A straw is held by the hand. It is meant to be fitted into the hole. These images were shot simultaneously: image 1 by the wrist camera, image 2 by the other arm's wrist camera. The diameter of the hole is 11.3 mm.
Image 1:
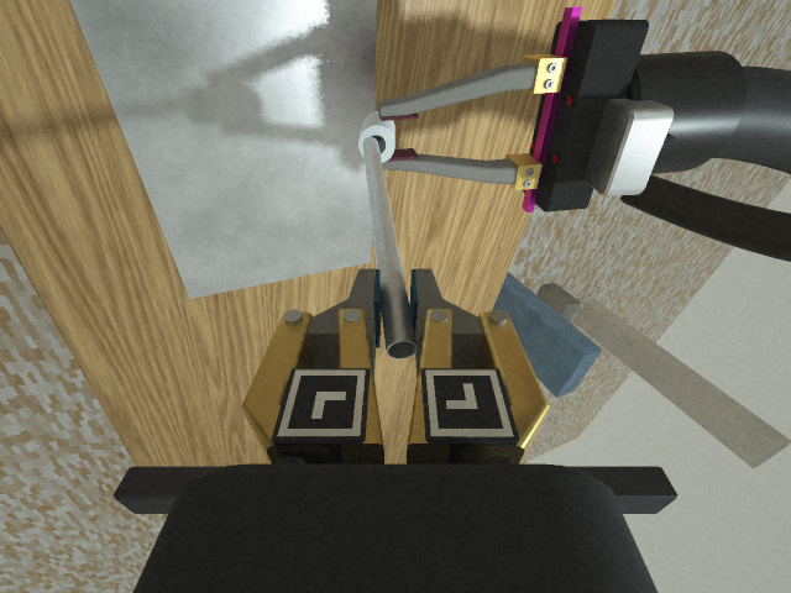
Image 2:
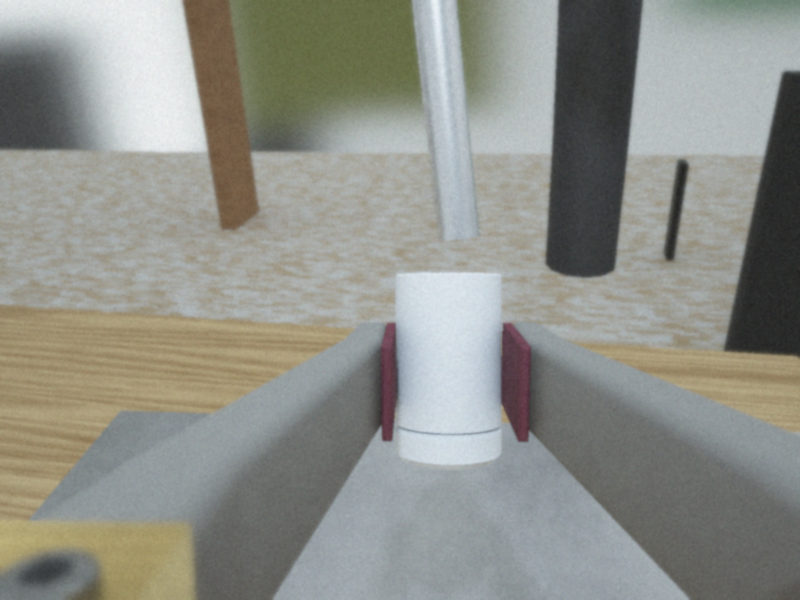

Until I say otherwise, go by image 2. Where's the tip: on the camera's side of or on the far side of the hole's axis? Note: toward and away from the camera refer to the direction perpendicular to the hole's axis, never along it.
Far side
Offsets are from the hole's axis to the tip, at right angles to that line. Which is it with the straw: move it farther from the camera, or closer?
Move it closer to the camera, 3.0 mm.
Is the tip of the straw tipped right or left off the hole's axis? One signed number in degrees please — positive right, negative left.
+6
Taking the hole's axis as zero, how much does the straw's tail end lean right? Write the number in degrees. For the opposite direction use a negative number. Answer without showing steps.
-6
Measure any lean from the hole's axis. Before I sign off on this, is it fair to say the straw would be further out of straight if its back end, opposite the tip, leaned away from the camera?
No
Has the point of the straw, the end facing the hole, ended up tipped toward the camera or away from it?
Away from it
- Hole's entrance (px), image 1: (376, 145)
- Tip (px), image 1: (370, 144)
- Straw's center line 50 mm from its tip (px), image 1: (377, 187)
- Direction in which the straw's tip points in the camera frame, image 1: [-0.11, -0.71, 0.70]
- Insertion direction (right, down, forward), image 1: [0.00, -0.63, 0.77]
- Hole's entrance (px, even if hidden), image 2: (448, 274)
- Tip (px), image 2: (459, 238)
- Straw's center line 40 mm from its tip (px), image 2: (438, 45)
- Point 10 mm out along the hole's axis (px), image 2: (448, 226)
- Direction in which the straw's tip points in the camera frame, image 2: [0.12, 0.99, 0.12]
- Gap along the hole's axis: 7.8 mm
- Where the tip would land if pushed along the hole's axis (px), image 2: (458, 274)
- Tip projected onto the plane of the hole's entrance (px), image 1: (371, 141)
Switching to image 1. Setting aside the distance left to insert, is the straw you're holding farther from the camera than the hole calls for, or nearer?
Nearer
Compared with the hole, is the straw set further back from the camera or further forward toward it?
Further forward
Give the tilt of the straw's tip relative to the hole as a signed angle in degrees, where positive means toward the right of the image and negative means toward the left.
-8°
